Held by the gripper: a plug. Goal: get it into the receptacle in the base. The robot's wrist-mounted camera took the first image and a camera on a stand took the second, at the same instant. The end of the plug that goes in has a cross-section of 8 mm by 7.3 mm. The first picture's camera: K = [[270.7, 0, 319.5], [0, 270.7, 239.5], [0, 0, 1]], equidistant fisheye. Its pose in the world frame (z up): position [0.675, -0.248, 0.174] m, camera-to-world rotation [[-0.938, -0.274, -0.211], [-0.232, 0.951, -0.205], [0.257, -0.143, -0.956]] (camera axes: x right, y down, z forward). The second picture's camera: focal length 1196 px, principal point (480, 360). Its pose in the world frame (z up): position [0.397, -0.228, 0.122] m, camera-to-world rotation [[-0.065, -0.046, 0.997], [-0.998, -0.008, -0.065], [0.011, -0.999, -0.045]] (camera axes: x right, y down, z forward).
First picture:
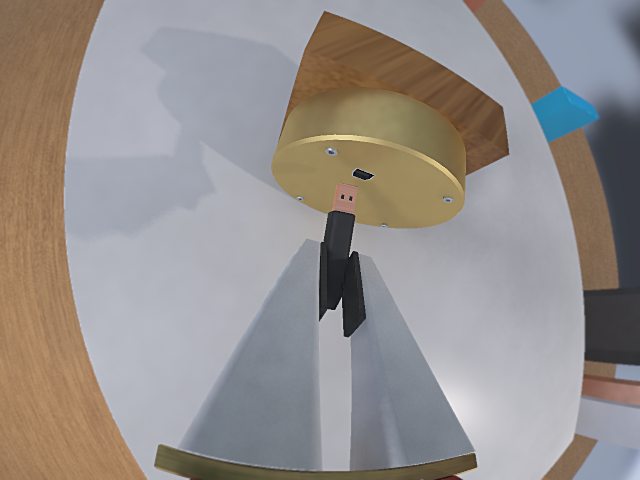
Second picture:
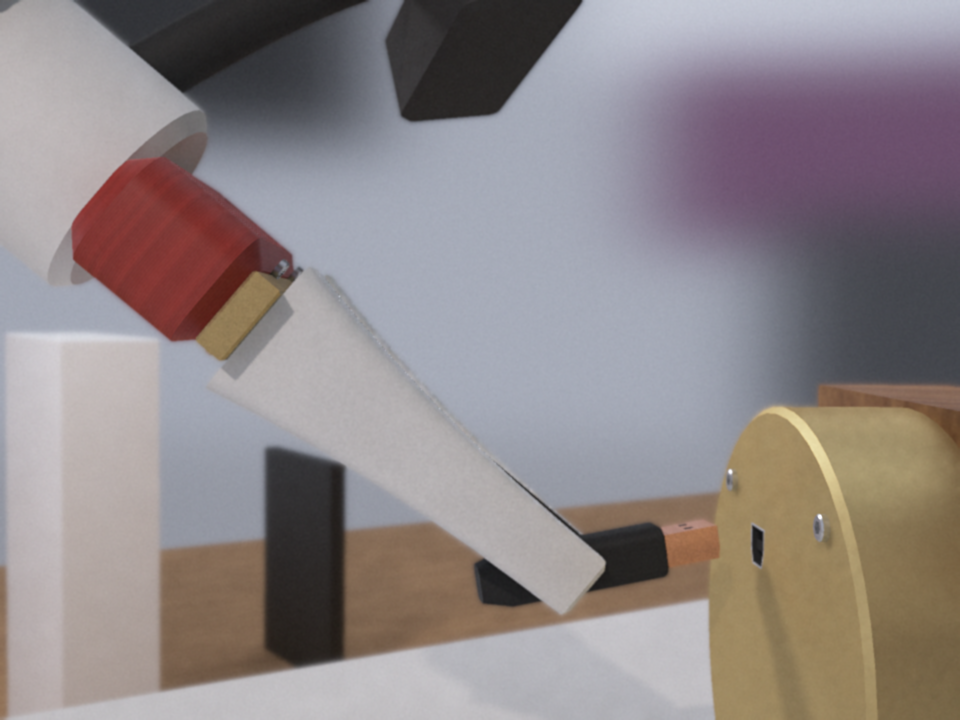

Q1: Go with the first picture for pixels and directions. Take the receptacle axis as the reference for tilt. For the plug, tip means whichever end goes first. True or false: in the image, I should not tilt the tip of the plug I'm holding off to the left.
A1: True
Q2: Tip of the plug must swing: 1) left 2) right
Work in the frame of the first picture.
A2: 2
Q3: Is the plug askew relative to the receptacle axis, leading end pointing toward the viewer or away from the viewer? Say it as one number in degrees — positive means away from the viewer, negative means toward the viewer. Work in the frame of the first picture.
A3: -11
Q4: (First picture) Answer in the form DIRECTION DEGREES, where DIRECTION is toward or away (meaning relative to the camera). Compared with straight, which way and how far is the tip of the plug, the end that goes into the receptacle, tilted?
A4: toward 11
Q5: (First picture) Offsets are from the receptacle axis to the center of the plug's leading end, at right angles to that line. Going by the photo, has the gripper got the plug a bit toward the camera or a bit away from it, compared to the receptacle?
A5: A bit toward the camera, 2.2 mm.
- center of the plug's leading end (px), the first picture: (345, 185)
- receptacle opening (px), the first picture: (362, 174)
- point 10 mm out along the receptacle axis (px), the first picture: (358, 195)
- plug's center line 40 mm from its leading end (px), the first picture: (330, 280)
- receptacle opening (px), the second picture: (757, 546)
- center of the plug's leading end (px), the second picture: (712, 538)
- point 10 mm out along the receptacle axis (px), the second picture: (710, 546)
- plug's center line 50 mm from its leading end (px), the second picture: (485, 582)
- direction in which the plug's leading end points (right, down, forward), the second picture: [0.97, -0.16, 0.17]
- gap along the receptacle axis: 7.8 mm
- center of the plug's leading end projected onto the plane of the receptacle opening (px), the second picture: (748, 538)
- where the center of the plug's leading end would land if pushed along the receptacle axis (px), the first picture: (349, 169)
